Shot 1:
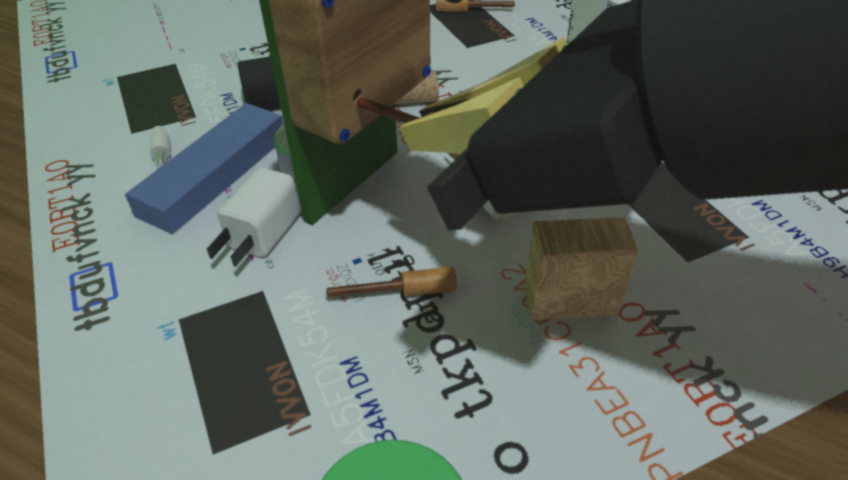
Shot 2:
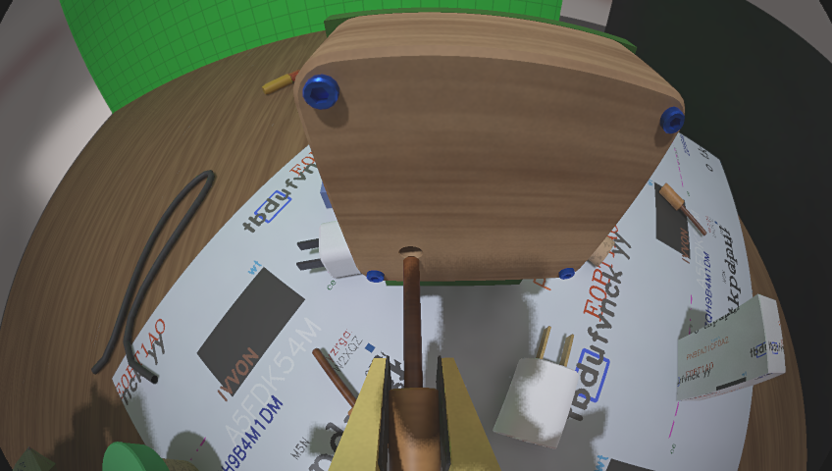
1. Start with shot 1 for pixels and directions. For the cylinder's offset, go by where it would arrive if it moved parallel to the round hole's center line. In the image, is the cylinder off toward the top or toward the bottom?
Bottom

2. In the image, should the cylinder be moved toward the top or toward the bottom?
Top

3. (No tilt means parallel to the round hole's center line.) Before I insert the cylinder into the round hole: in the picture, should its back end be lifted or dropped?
Dropped

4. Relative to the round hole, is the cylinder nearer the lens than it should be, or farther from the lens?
Farther

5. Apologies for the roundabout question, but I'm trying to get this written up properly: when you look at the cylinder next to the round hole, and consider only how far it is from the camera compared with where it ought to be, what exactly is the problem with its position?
It's too far from the camera
